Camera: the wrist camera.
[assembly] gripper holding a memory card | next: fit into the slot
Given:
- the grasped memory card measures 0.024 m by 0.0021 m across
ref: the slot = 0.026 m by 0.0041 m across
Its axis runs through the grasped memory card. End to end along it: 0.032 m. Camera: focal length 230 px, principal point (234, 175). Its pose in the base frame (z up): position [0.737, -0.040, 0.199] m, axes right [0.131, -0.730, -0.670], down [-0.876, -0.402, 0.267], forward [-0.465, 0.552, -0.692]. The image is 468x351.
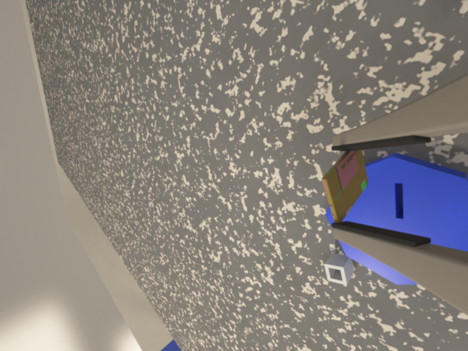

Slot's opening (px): (399, 201)
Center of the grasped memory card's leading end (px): (362, 162)
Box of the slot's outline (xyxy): [395, 183, 403, 218]
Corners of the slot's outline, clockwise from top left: (395, 183), (402, 183), (403, 218), (396, 217)
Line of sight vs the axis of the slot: 22°
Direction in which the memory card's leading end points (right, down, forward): [0.68, -0.55, 0.48]
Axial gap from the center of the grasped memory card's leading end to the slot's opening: 65.3 mm
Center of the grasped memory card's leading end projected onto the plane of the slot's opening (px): (389, 140)

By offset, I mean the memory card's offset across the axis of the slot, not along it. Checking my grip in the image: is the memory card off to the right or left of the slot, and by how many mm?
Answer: Left, 14.3 mm

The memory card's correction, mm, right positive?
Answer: 14.3 mm

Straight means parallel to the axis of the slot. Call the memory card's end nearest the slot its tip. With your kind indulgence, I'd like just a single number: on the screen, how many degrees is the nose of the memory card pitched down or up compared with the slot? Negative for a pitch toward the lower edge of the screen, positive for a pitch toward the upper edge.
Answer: +20°

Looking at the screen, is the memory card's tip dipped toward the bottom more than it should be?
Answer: No

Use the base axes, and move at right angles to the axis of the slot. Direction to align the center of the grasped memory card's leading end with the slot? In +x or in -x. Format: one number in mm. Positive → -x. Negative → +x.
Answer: 37.9

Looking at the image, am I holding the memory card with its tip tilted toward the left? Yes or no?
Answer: No

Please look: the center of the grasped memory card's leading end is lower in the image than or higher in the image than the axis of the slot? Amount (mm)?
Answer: Higher, 41.0 mm

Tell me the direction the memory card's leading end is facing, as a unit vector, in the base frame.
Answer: [0.35, -0.01, -0.94]

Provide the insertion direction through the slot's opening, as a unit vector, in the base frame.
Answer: [0.00, 0.00, -1.00]

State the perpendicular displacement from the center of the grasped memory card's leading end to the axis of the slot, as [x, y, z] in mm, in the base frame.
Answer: [-37.9, -21.3, 0.0]

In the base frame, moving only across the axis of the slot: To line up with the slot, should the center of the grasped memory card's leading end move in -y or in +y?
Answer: -y
